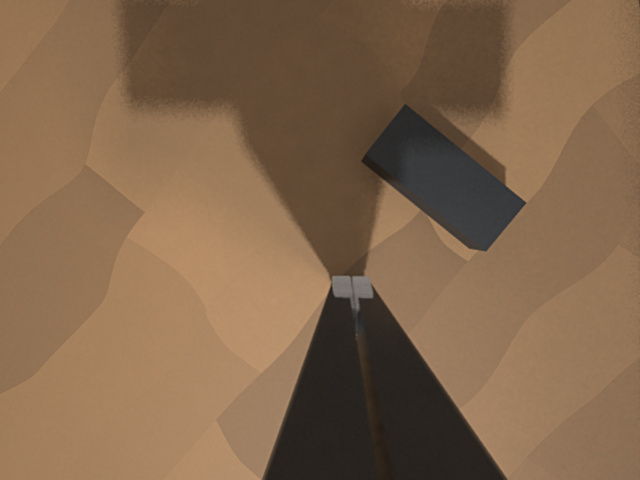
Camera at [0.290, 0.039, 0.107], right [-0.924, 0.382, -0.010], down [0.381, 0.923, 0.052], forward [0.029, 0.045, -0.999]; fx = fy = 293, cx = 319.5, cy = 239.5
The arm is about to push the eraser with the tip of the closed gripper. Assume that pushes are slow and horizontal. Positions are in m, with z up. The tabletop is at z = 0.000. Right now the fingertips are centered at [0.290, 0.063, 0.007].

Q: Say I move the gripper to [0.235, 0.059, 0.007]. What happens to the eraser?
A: It slides, and turns counterclockwise by about 30° (seen from above).
